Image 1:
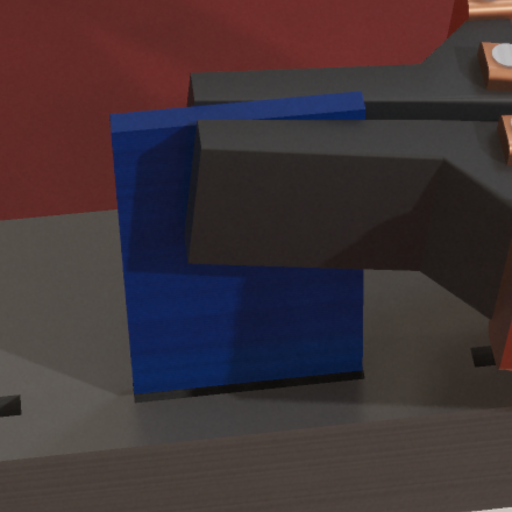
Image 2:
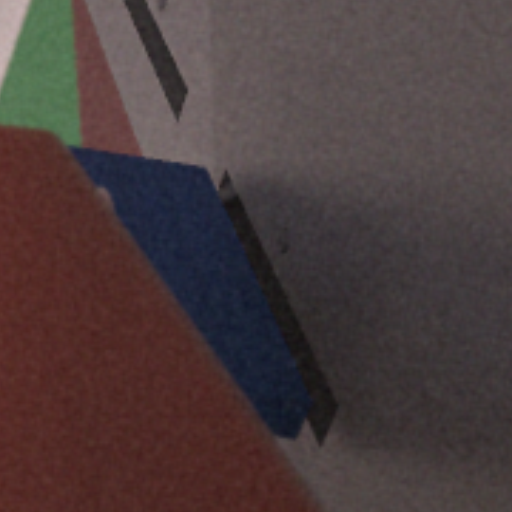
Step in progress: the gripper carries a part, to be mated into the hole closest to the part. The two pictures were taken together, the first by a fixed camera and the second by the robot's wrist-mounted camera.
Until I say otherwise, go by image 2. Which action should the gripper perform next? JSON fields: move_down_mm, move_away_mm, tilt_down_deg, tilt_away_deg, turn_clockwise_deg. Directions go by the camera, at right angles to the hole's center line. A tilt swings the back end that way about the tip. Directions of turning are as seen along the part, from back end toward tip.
{"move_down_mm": 0.1, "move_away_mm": -0.1, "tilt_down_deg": 0, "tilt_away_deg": 0, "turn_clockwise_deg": 0}
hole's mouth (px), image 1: (249, 380)
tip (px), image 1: (247, 374)
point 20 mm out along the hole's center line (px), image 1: (245, 284)
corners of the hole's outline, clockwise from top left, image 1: (132, 382), (361, 359), (365, 378), (134, 403)
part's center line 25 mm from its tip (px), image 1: (242, 251)
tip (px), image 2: (247, 286)
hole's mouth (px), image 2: (267, 291)
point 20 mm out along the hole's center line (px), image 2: (14, 248)
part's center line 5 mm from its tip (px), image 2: (184, 276)
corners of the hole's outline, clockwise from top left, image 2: (225, 168), (338, 406), (320, 450), (213, 204)
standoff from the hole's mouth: 1 mm
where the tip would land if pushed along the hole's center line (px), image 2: (266, 289)
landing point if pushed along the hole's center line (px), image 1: (247, 380)
